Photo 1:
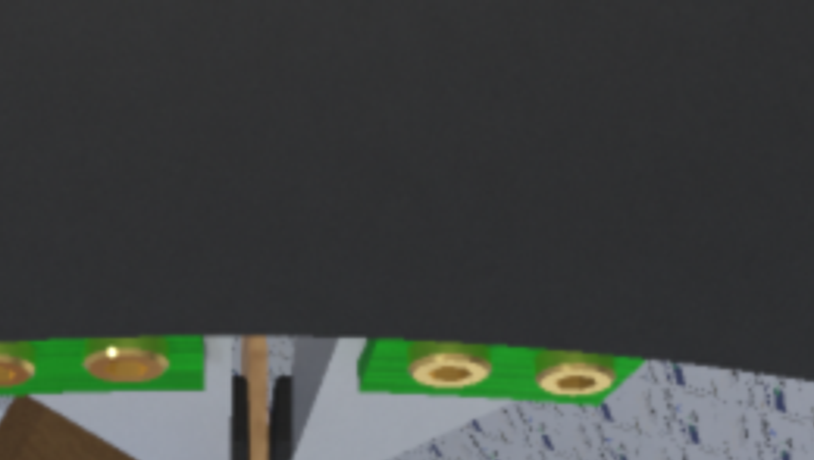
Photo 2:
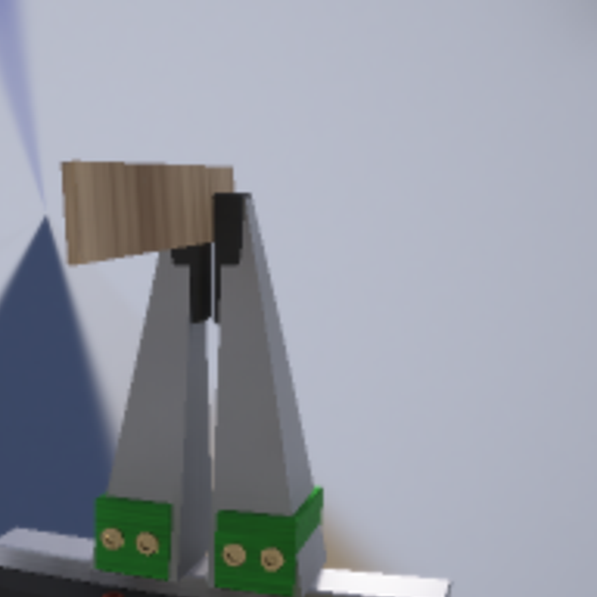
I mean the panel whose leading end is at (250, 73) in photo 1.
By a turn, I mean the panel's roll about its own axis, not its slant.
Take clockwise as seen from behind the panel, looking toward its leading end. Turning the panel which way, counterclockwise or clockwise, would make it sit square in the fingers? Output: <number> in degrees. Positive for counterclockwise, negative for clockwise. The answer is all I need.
3
